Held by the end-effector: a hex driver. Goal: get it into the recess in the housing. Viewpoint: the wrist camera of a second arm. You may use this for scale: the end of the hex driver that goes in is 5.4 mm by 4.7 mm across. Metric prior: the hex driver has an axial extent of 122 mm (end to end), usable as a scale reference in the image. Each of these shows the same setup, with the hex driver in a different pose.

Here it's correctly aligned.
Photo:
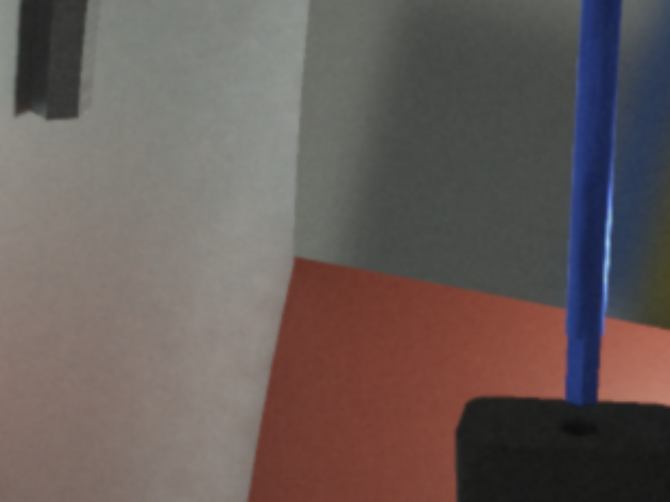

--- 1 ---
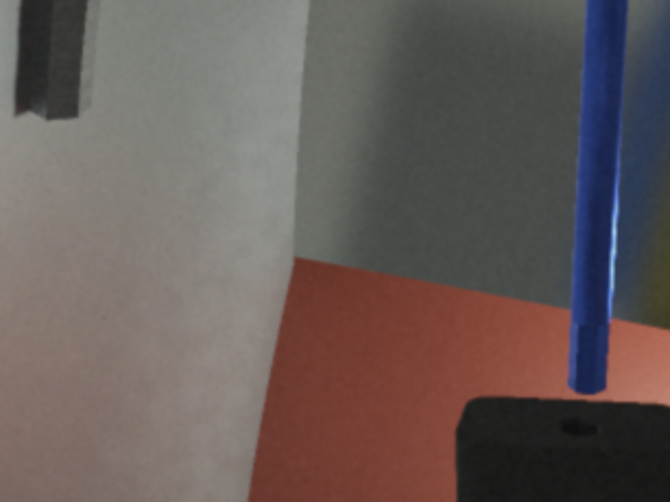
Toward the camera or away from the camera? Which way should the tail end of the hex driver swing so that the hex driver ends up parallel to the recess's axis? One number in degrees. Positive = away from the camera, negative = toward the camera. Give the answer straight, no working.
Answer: 0
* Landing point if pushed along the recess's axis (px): (584, 434)

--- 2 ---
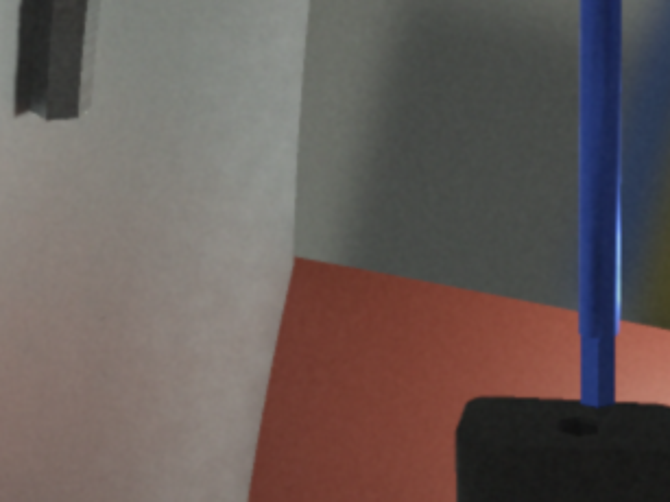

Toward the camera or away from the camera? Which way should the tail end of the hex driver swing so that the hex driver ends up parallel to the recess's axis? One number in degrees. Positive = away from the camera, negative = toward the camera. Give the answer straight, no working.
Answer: -1
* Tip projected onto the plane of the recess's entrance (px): (595, 436)

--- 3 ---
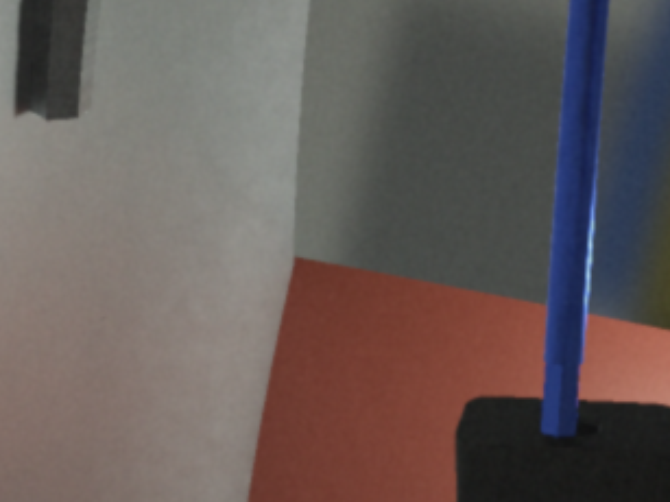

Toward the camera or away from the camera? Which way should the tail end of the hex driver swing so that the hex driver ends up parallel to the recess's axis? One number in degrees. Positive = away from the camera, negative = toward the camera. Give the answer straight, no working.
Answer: -9
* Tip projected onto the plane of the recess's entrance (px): (558, 441)

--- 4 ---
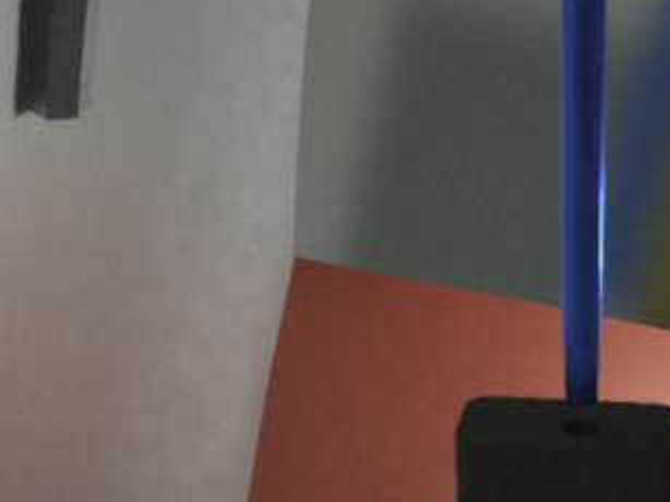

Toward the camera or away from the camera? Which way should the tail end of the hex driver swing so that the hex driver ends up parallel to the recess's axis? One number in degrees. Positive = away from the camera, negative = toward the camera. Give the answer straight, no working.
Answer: 12
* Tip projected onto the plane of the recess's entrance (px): (579, 425)

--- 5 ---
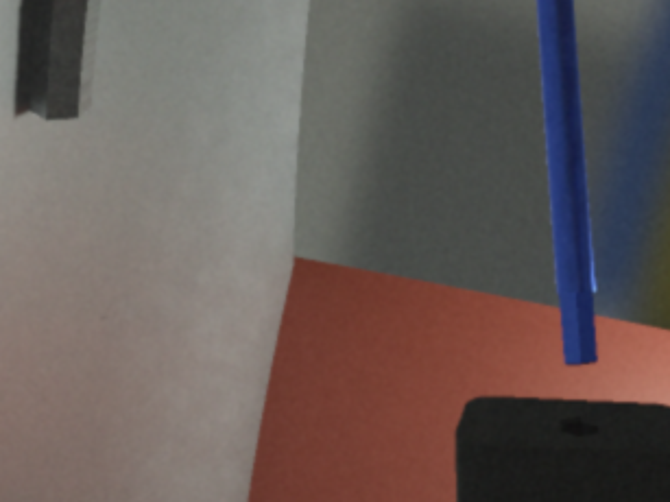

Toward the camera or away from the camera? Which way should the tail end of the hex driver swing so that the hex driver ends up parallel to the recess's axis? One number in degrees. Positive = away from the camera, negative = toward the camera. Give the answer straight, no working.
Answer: -14
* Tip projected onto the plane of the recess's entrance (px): (578, 426)

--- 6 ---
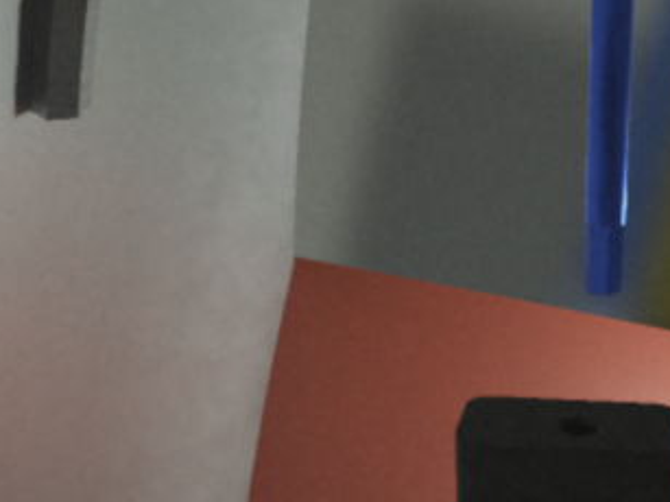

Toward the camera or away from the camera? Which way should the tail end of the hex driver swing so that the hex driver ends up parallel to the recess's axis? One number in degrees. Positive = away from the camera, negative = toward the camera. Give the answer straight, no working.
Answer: 9
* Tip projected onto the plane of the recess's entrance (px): (595, 419)

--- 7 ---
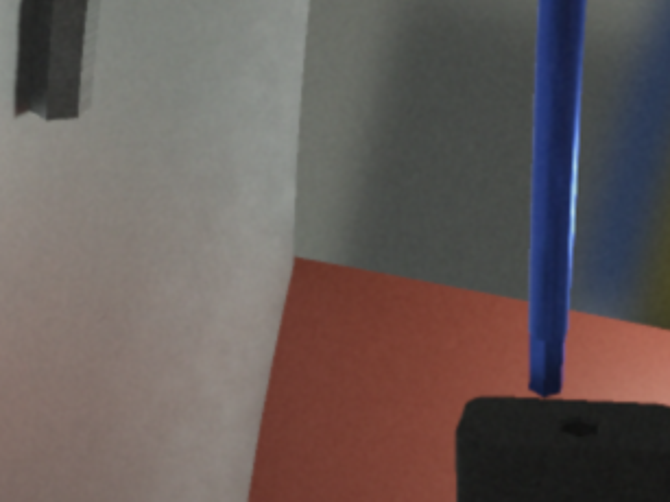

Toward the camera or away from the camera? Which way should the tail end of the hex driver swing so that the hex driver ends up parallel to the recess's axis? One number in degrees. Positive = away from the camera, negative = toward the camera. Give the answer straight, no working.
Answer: 18
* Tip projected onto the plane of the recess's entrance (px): (545, 423)
